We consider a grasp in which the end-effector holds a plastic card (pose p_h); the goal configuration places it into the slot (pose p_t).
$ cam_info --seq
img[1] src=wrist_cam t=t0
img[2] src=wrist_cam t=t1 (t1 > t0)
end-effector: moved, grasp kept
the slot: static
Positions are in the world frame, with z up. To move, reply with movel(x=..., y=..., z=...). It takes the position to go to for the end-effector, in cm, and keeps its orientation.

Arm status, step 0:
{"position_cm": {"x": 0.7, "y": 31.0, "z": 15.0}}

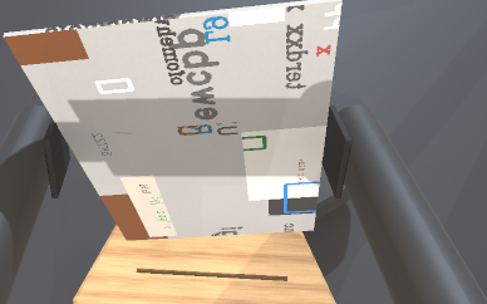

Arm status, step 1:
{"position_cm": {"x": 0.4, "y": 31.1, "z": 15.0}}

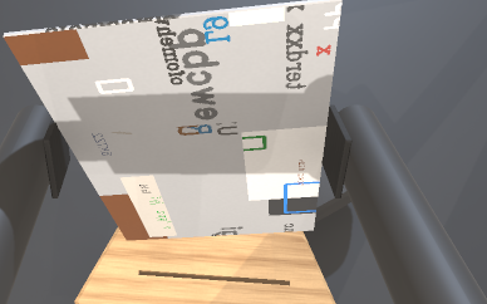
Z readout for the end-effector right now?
15.0
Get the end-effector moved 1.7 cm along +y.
movel(x=0.4, y=32.8, z=15.0)
